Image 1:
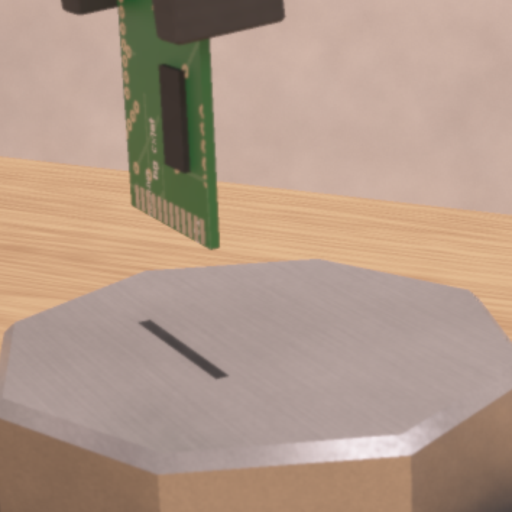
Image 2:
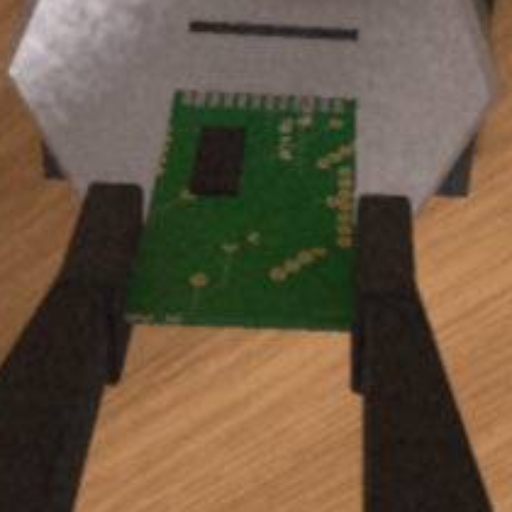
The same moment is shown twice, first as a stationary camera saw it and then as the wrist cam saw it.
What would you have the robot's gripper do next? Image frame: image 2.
It's lined up and straight, so slide it straight in.
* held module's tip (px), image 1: x=173, y=226
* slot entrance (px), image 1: x=181, y=347
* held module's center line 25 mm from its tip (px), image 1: x=163, y=54
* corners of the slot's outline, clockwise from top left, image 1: x=137, y=322, x=150, y=319, x=230, y=376, x=216, y=379
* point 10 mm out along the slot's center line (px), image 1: x=177, y=284
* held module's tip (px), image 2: x=266, y=97
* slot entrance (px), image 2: x=274, y=30
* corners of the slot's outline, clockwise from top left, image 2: x=188, y=20, x=359, y=29, x=358, y=41, x=188, y=32
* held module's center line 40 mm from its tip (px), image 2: x=243, y=286
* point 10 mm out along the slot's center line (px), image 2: x=269, y=65
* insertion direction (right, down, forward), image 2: [-0.03, -0.51, 0.86]
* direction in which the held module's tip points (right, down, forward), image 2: [-0.03, -0.51, 0.86]
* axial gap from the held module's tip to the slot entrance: 19 mm
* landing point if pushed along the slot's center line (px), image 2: x=274, y=30
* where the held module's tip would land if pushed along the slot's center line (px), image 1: x=180, y=347
